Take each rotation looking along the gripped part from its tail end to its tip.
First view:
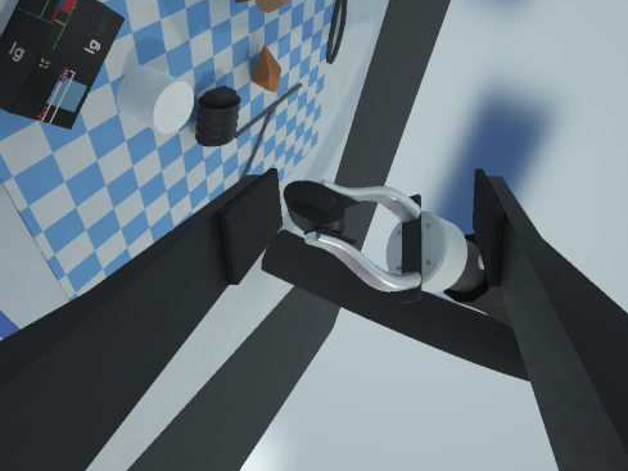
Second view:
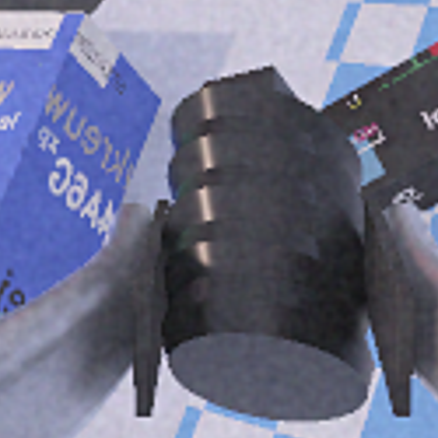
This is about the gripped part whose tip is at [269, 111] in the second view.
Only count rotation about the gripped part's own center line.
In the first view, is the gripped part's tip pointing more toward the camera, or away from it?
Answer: toward

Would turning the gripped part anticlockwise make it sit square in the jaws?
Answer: no
